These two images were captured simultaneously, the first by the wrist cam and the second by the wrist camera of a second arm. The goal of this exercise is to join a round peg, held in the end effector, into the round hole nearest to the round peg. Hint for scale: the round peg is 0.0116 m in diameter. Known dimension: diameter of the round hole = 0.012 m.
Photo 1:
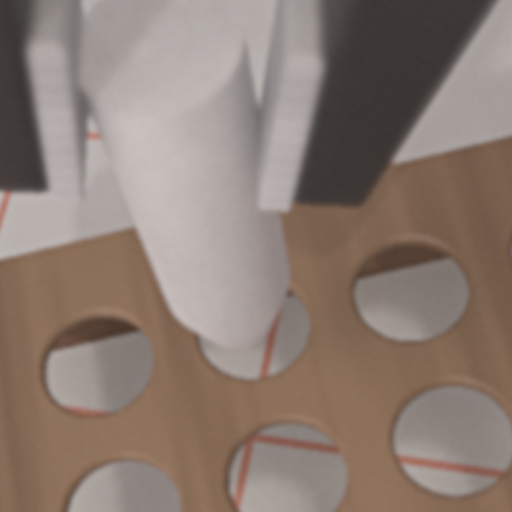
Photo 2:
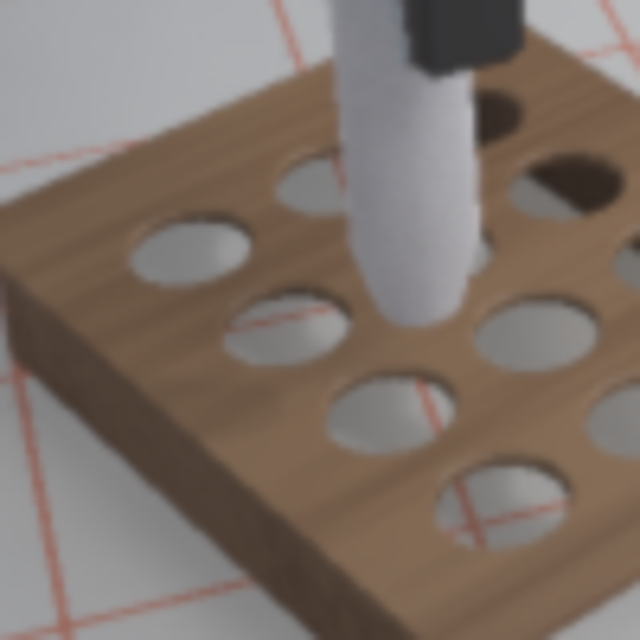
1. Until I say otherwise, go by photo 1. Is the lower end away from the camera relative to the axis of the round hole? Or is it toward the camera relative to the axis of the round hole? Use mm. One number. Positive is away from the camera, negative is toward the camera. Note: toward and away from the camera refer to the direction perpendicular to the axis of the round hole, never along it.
-3.5
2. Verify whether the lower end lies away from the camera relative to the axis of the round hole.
No
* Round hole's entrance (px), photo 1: [253, 324]
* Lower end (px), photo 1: [236, 311]
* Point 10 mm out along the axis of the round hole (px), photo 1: [241, 282]
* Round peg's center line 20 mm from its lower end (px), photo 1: [205, 206]
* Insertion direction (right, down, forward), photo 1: [0.14, 0.40, 0.91]
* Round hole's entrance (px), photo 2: [388, 407]
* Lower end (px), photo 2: [419, 299]
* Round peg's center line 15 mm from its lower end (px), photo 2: [409, 163]
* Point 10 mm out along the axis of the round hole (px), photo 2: [381, 320]
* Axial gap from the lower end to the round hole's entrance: 11.1 mm
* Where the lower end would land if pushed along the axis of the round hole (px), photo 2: [427, 395]
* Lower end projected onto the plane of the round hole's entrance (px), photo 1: [249, 357]
